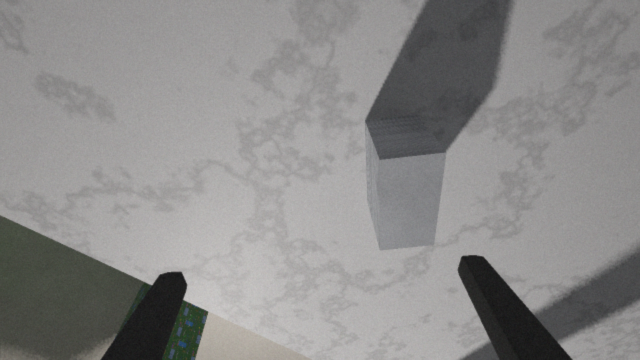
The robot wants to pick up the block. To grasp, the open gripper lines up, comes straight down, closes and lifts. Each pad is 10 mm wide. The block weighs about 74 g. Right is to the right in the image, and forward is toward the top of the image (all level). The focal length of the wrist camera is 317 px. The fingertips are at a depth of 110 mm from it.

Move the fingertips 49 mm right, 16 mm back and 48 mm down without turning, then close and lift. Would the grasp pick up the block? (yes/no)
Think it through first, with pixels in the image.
Open fingertips: (322, 218) and (510, 207)
Their height above the table: 48 mm
Way in: clear.
Between the pads: nothing. They close 4 mm short of it.
Answer: no
